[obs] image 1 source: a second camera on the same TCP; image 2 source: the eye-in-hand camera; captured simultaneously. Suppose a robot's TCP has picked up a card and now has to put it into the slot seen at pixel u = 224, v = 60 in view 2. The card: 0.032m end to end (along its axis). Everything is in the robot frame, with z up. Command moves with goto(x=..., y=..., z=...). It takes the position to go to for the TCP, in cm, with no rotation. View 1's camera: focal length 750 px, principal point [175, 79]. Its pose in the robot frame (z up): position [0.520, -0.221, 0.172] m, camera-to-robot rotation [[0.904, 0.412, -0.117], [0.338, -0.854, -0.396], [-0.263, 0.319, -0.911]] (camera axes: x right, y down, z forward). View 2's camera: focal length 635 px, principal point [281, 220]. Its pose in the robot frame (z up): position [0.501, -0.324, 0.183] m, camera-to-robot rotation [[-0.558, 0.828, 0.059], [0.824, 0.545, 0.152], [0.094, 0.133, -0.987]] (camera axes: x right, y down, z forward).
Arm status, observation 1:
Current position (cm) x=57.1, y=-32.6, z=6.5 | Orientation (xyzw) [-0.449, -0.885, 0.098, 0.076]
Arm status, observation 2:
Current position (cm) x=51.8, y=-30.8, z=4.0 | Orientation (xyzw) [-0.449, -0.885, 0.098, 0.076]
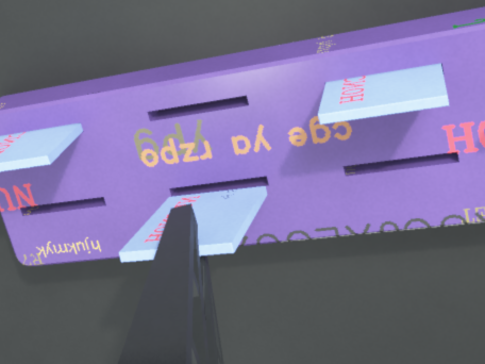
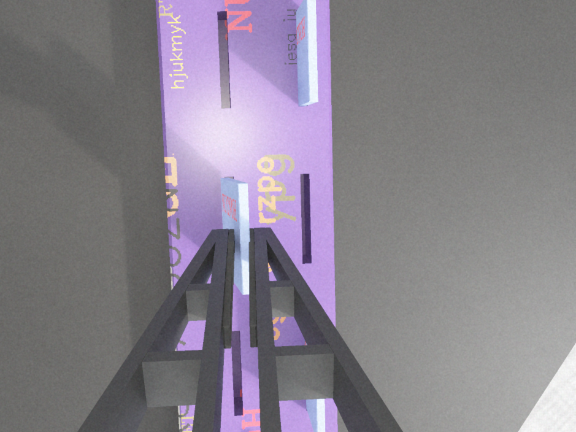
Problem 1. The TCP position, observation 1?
x=57.1, y=-32.6, z=6.5
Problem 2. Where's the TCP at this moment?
x=51.8, y=-30.8, z=4.0
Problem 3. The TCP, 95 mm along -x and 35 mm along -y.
goto(x=42.3, y=-34.3, z=4.0)
